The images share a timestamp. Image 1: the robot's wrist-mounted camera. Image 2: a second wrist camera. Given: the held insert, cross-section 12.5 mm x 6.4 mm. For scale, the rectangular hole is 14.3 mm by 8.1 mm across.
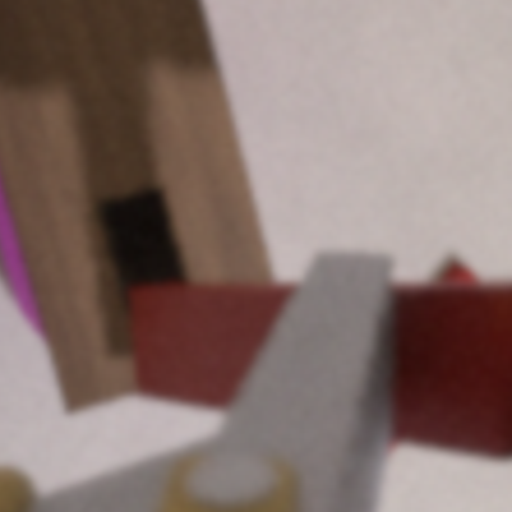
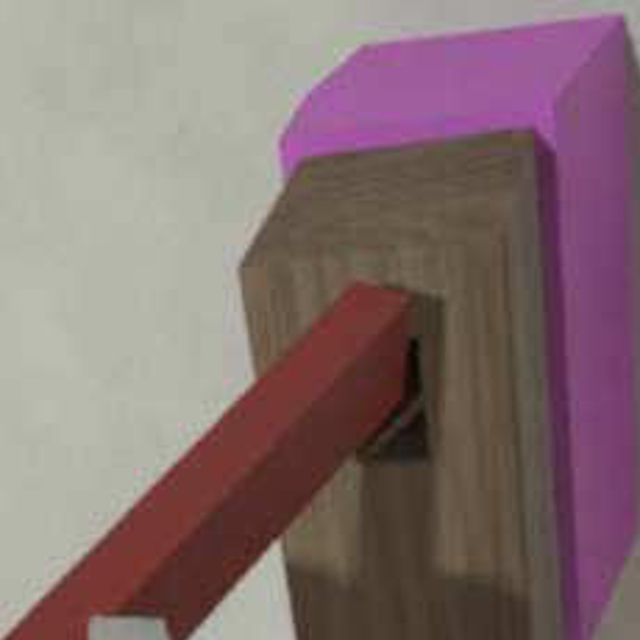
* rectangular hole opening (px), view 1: (144, 251)
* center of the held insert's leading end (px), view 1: (159, 339)
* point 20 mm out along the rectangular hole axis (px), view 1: (153, 286)
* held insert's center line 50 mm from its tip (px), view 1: (368, 355)
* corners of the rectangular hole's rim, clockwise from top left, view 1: (94, 203), (162, 185), (192, 297), (126, 316)
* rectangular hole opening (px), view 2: (385, 404)
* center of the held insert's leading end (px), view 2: (378, 340)
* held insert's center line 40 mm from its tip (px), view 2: (174, 559)
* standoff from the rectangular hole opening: 5.5 mm
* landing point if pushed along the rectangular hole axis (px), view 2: (386, 320)
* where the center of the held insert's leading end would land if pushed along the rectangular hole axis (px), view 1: (156, 328)

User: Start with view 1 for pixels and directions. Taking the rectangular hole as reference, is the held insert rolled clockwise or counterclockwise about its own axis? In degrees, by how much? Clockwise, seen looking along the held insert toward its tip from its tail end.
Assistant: clockwise, 13.6°

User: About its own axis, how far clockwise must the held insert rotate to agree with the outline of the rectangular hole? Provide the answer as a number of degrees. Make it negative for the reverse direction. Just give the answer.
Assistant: -13.6

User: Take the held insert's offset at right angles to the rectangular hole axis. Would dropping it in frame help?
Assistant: No

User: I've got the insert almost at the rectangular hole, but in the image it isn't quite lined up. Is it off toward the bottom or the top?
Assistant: bottom

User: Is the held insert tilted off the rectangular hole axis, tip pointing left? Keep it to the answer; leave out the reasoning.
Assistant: yes

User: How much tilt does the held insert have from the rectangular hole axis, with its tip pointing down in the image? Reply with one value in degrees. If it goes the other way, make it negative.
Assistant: 10.6

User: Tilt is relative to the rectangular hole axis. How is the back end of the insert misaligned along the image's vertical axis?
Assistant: Tilted up
